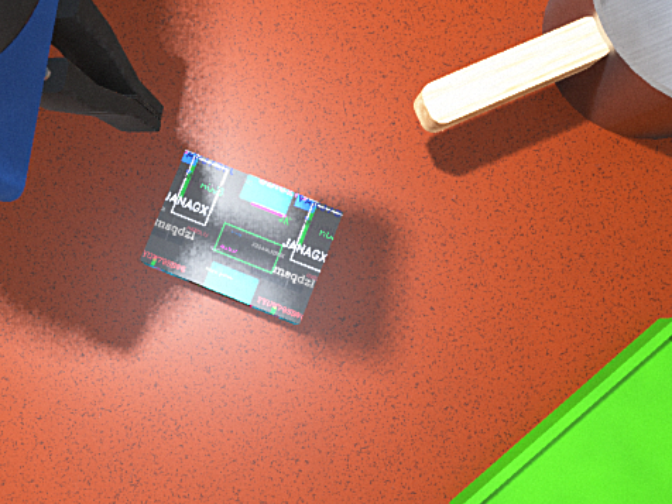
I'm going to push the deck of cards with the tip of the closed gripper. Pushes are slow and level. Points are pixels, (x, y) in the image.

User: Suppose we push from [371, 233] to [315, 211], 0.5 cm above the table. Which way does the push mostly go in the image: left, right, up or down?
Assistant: left

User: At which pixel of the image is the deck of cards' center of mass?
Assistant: [241, 238]

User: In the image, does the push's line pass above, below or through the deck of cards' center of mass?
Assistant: Above it

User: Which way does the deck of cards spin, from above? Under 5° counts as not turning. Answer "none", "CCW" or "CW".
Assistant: CCW
